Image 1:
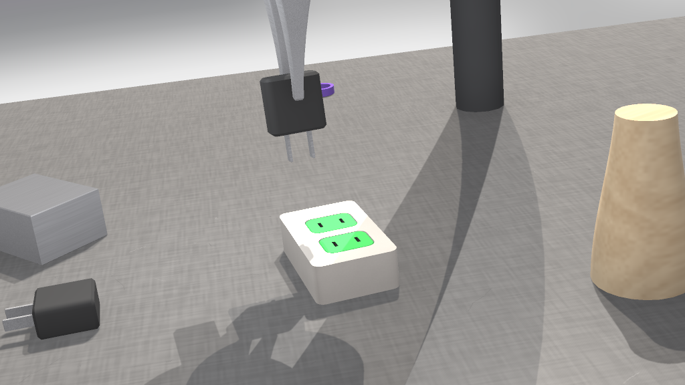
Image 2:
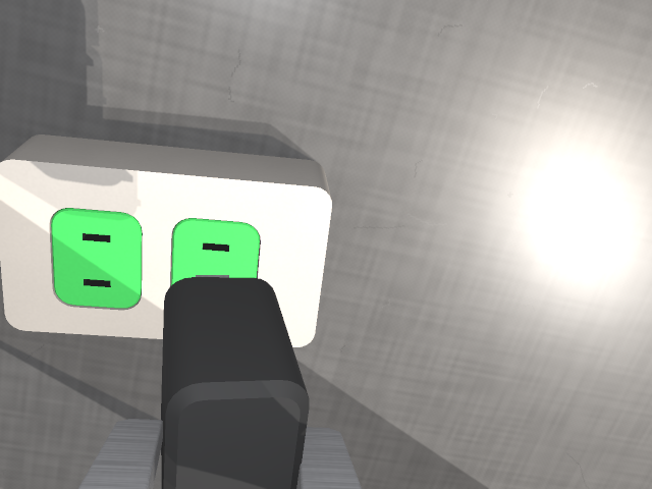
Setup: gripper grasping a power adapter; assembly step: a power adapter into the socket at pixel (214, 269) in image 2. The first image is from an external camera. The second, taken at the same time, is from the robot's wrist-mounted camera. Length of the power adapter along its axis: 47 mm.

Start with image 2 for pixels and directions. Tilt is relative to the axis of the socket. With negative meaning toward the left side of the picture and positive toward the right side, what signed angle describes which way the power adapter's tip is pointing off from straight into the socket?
-8°
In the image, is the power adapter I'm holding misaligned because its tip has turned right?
No
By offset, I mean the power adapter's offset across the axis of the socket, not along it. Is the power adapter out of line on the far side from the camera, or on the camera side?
On the camera side, 12.5 mm.
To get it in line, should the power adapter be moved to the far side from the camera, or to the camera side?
To the far side from the camera, 12.5 mm.
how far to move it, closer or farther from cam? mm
farther, 12.5 mm
